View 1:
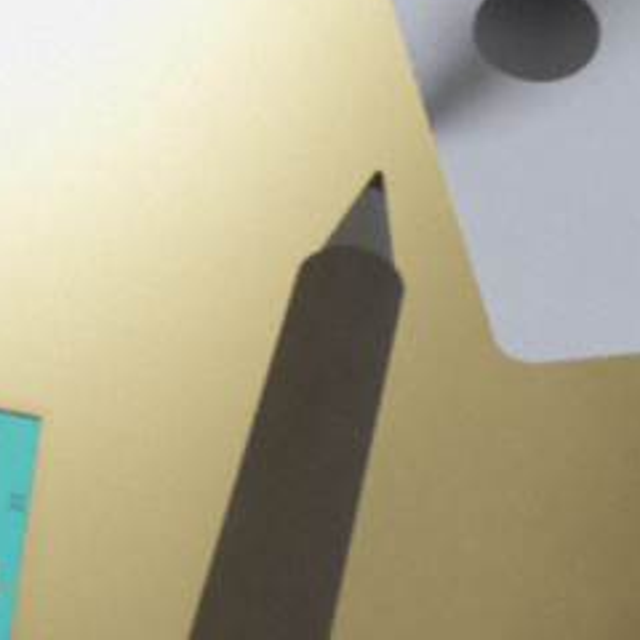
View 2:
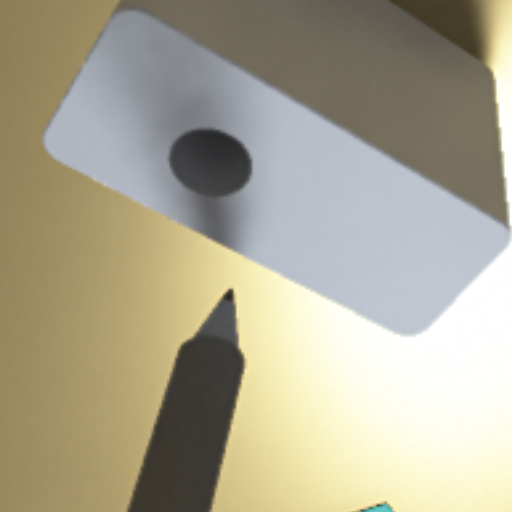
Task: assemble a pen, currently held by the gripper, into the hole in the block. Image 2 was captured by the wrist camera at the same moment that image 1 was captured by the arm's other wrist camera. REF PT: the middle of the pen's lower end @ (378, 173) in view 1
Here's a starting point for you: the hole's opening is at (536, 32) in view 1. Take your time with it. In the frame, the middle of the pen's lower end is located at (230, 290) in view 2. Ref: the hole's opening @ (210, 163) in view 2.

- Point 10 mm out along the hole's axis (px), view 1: (528, 97)
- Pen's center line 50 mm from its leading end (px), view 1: (268, 603)
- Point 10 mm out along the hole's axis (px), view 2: (197, 202)
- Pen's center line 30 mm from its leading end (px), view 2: (191, 432)
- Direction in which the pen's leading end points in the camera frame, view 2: [0.01, -0.58, 0.82]
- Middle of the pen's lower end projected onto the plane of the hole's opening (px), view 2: (232, 284)
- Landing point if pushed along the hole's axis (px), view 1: (381, 163)
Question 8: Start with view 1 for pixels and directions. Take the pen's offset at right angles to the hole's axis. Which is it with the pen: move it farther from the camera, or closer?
Move it closer to the camera, 21 mm.
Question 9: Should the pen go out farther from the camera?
No
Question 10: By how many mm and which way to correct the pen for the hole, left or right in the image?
13 mm right
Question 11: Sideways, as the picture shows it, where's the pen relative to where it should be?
Too far left
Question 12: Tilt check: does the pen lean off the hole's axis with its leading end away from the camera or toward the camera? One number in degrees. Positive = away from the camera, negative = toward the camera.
1
